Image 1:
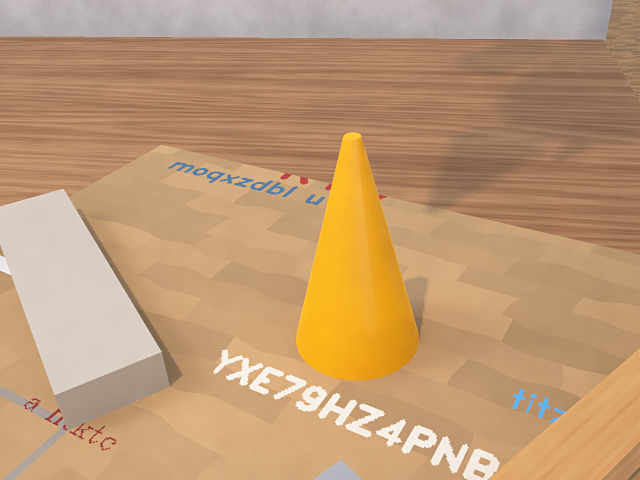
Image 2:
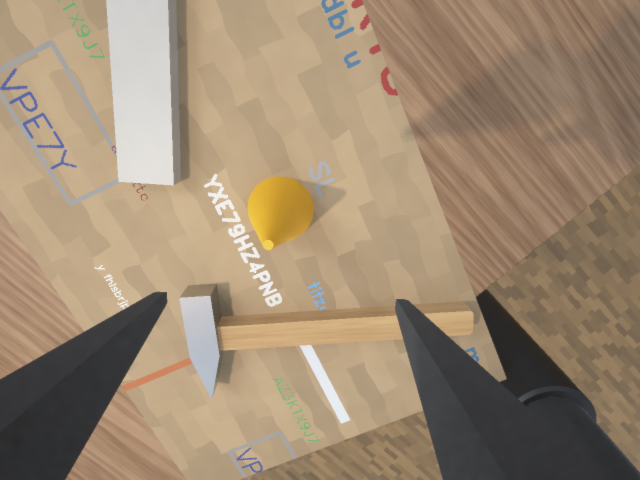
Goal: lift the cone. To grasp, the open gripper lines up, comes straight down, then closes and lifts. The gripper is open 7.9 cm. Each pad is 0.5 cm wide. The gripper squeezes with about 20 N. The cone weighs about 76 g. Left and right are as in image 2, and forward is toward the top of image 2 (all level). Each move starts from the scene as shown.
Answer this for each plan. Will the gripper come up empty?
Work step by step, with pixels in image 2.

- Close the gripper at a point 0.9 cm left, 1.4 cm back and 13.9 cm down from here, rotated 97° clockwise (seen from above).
Open fingertips: (276, 284) and (292, 170)
Their height above the table: 7.4 cm
Way in: clear.
The fingers overlap it by 1.4 cm from their tips.
They meet a corner or a slope.
That's too steep for friction to hold.
Answer: Yes

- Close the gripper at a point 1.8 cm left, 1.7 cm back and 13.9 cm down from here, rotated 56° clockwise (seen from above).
Open fingertips: (237, 183) and (303, 281)
Their height above the table: 7.4 cm
Way in: clear.
The fingers overlap it by 2.2 cm from their tips.
Width at the pads: 1.7 cm
Once gripped, the pads press on it about 15° from head-on.
Weight: about 76 g
Center of mass: (277, 217), 0.0 cm horizontally from the middle of where it's gripped
The pads can hold that.
Answer: No
